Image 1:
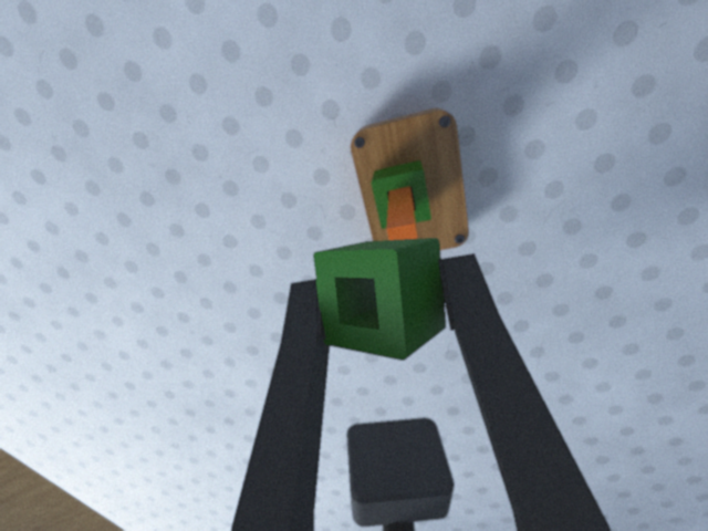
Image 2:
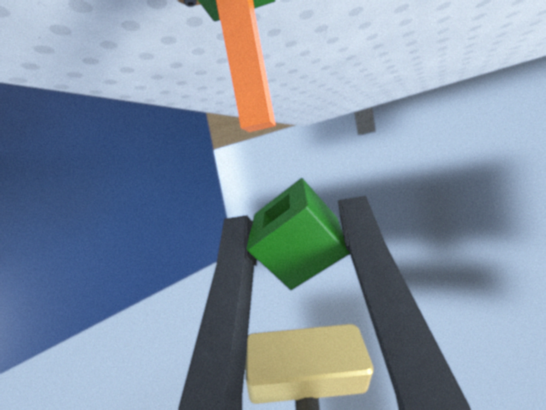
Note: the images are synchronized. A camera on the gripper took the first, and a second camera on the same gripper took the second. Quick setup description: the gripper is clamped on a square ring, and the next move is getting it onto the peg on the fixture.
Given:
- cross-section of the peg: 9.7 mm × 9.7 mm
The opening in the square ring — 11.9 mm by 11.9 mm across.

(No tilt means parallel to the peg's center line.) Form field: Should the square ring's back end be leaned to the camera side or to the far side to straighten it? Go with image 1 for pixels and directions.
The back end should be leaned 17° to the far side.

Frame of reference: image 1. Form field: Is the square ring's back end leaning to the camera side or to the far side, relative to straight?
The back end leans 17° to the camera side.

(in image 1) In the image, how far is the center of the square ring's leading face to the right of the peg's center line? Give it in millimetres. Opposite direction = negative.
-0.5

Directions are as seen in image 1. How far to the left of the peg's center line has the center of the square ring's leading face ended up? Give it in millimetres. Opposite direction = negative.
0.5

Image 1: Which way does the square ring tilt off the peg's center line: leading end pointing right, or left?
Right

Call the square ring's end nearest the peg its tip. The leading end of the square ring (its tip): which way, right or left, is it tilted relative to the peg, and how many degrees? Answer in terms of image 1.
Right, 30°

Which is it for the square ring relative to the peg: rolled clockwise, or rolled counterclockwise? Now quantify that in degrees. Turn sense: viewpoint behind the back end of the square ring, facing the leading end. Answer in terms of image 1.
0°

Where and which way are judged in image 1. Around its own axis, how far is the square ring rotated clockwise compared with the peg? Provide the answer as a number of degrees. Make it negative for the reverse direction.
0
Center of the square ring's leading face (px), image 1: [402, 282]
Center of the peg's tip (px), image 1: [402, 238]
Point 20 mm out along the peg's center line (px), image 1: [403, 265]
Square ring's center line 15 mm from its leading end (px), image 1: [372, 295]
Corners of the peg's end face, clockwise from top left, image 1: [386, 228], [414, 223], [418, 248], [392, 253]
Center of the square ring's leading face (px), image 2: [276, 210]
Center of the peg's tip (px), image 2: [259, 126]
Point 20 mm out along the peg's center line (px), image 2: [270, 185]
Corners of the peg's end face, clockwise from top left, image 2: [241, 128], [270, 121], [275, 125], [249, 132]
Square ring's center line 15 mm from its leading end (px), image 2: [303, 239]
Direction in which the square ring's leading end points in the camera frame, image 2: [-0.66, -0.70, -0.29]
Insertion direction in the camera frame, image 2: [-0.18, -0.98, -0.07]
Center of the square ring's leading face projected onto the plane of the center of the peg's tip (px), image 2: [260, 126]
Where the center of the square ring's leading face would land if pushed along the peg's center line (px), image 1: [401, 241]

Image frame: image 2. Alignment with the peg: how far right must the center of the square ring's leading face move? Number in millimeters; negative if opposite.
-0.5
